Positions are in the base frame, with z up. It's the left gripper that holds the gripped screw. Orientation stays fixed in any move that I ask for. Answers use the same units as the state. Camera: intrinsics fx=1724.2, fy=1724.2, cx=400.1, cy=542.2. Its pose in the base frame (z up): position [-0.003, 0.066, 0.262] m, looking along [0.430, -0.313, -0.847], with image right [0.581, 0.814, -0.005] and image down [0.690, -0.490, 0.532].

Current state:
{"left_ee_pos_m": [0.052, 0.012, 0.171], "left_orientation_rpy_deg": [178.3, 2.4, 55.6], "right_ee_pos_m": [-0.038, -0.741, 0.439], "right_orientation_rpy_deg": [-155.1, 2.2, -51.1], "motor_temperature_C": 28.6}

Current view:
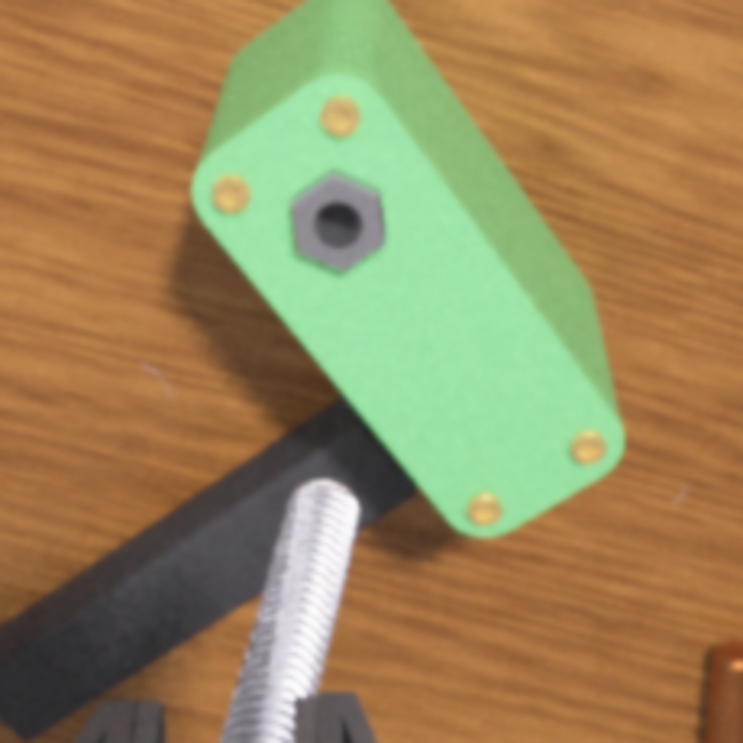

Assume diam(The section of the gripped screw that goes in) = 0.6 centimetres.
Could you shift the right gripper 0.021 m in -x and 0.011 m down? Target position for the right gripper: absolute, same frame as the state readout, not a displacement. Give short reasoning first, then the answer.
Now at [-0.038, -0.741, 0.439]
Move by [-0.021, 0.000, -0.011]
x: -0.038 - 0.021 = -0.059
y: -0.741 + 0.000 = -0.741
z: 0.439 - 0.011 = 0.428
Answer: [-0.059, -0.741, 0.428]
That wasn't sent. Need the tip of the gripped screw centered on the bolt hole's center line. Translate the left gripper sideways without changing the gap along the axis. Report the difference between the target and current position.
[0.007, -0.008, 0.000]
